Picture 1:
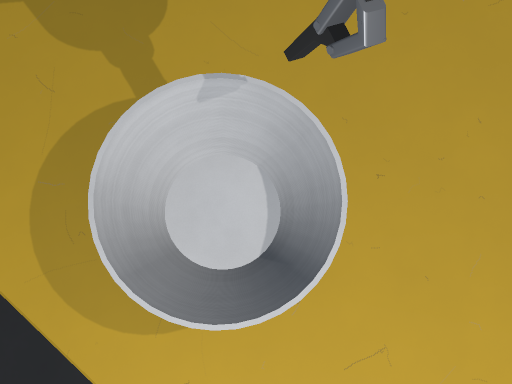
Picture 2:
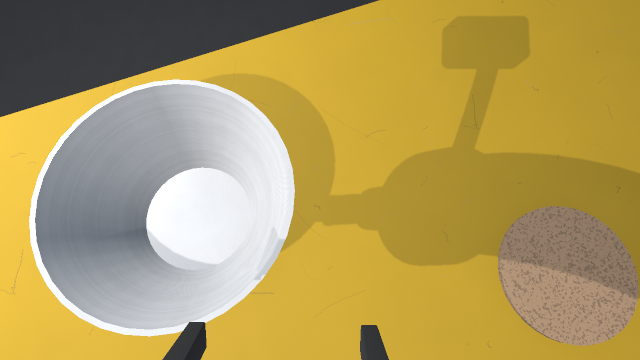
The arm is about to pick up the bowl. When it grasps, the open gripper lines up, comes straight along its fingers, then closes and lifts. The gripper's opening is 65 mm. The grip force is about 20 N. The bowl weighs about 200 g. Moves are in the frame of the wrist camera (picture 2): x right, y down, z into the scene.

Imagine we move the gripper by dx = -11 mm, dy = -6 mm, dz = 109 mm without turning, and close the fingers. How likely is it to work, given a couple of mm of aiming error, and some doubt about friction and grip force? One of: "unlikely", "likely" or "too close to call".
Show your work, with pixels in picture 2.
Open fingertips: (237, 263) and (328, 264)
Their height above the table: 27 mm
Way in: a finger hits the bowl at (214, 316).
Answer: unlikely

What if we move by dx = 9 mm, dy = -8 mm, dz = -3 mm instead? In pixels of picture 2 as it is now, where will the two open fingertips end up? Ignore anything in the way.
(225, 317) and (383, 320)

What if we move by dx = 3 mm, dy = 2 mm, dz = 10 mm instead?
(218, 330) and (364, 333)

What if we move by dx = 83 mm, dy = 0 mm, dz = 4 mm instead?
(400, 331) and (552, 334)
